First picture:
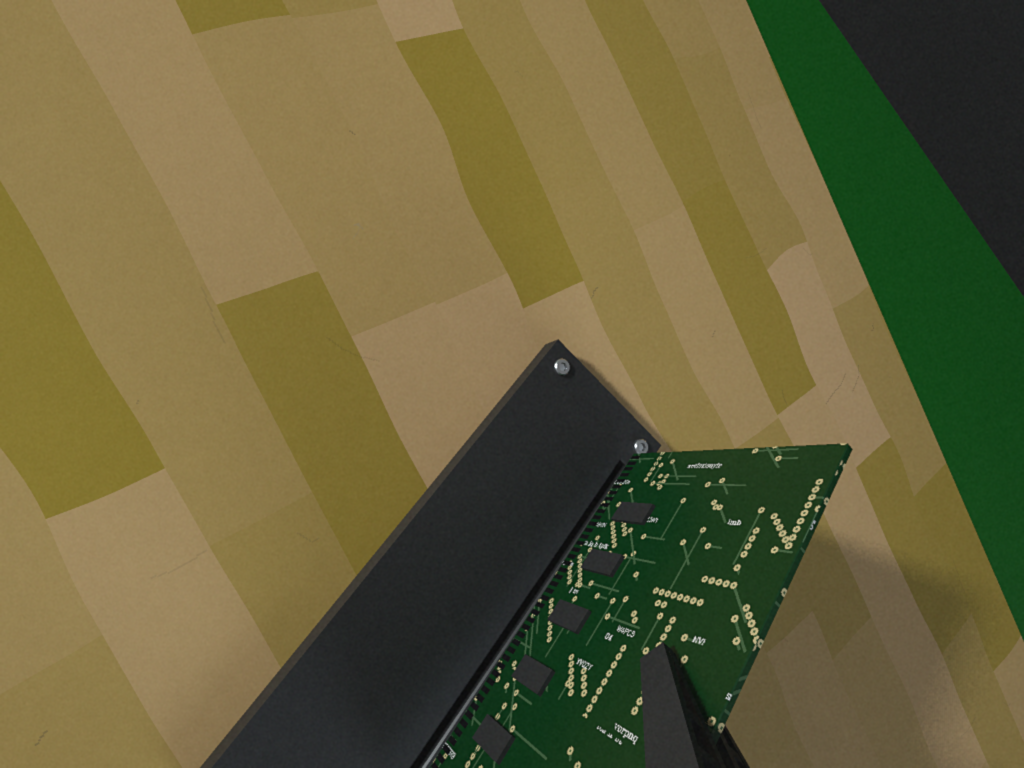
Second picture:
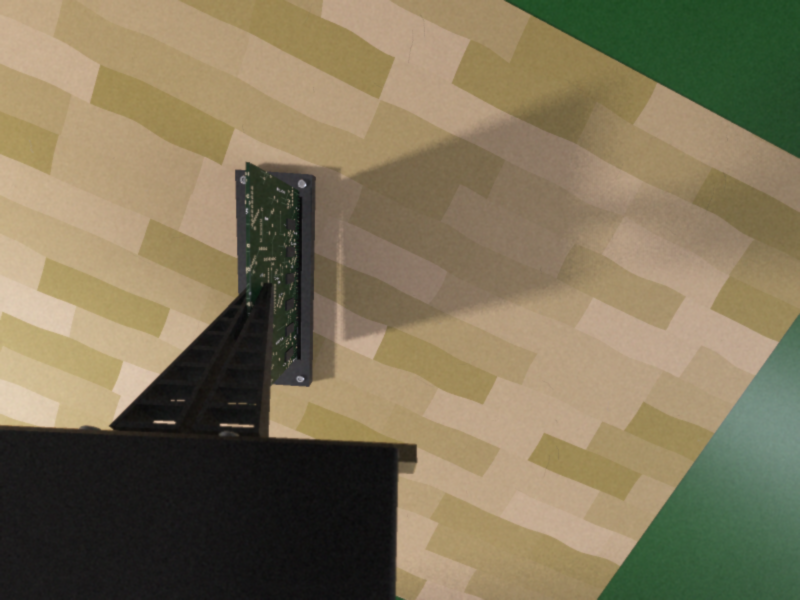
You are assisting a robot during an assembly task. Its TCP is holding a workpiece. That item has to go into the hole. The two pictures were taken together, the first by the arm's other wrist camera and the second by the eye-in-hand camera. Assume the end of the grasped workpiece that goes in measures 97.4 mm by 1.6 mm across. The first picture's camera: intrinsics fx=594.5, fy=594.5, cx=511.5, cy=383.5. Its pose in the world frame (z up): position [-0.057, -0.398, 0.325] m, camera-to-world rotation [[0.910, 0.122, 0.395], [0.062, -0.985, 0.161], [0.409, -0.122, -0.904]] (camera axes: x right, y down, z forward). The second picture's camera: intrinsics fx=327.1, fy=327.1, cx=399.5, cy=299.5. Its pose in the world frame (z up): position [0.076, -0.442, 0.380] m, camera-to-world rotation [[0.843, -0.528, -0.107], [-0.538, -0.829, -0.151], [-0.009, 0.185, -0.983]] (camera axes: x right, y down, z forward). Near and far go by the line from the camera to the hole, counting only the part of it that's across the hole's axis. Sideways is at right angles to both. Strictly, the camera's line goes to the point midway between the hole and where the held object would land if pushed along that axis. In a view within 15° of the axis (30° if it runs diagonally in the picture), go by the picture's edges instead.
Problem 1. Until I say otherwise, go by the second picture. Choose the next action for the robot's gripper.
Move the workpiece 2.6 mm down in the image and 1.1 mm away from the camera. Then guide it straight in.
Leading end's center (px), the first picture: (535, 609)
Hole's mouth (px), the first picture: (520, 615)
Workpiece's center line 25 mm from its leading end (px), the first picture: (592, 634)
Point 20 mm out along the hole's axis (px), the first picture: (559, 637)
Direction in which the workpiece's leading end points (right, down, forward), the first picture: [-0.44, 0.13, 0.89]
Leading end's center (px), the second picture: (296, 277)
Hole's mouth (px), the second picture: (299, 281)
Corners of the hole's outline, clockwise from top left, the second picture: (297, 199), (302, 199), (300, 356), (296, 356)
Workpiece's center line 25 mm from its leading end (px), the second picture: (281, 282)
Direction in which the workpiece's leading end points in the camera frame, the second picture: [-0.01, -0.16, 0.99]
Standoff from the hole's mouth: 4.7 mm
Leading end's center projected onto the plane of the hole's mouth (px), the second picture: (299, 276)
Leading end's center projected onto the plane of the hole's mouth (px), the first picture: (526, 605)

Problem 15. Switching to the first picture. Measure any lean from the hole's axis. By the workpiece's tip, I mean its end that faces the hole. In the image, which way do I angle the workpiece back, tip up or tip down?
Tip up

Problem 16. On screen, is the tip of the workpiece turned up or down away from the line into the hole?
down

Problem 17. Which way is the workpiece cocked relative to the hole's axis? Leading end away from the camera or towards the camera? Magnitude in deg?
1° towards
